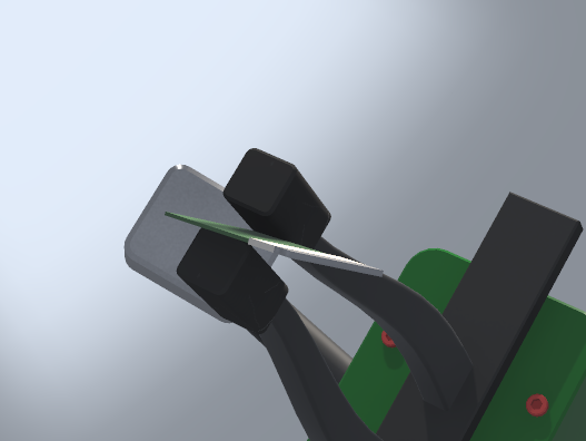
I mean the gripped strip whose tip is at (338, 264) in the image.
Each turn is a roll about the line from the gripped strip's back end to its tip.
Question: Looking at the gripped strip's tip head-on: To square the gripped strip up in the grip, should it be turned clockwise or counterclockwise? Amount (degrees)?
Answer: 21° clockwise

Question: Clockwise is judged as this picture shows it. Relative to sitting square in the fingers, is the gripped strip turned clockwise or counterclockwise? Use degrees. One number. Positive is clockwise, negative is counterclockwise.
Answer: -21

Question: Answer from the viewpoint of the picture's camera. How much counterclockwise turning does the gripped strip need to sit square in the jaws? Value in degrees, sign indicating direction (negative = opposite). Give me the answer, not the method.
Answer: -21

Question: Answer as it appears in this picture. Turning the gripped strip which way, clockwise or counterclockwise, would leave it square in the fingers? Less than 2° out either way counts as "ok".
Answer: Clockwise

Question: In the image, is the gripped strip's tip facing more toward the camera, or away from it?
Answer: Toward
